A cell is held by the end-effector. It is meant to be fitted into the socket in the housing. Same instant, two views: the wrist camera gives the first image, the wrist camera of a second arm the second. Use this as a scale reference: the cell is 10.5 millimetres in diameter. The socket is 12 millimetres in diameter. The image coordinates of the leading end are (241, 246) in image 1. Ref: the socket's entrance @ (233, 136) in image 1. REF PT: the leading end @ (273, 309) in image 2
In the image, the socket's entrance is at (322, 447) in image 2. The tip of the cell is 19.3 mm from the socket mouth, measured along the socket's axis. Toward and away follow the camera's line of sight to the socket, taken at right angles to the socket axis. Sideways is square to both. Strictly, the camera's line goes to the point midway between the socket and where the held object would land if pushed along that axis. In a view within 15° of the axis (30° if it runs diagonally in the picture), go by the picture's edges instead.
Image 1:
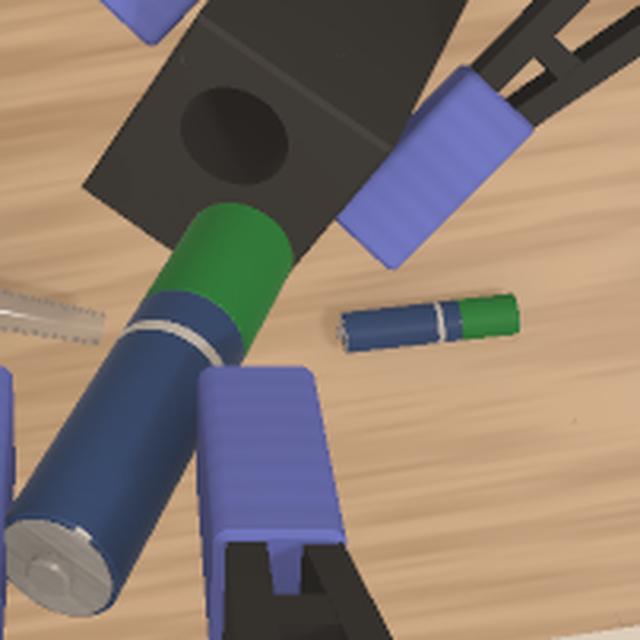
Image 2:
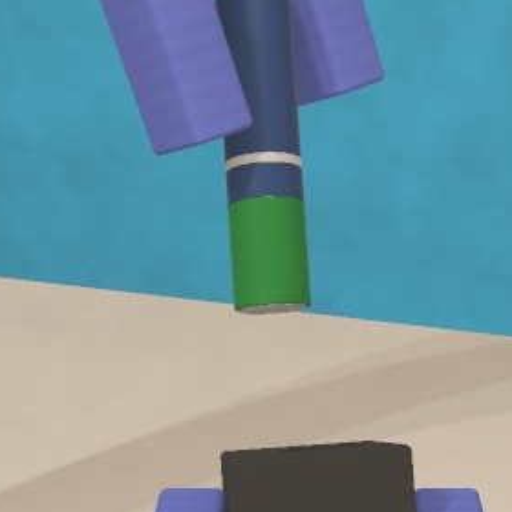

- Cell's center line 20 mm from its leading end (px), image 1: (166, 375)
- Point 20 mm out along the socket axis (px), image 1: (166, 241)
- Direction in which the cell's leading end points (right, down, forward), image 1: [0.41, -0.51, 0.76]
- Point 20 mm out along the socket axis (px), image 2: (312, 306)
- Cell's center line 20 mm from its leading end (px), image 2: (263, 165)
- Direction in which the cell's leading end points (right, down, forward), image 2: [0.07, 1.00, -0.06]
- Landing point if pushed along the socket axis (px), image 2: (282, 451)
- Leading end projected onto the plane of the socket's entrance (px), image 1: (301, 143)
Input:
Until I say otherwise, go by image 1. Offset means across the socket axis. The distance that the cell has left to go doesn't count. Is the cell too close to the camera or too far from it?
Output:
Too close
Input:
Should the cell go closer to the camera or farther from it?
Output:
Farther
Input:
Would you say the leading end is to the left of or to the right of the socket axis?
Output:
Right
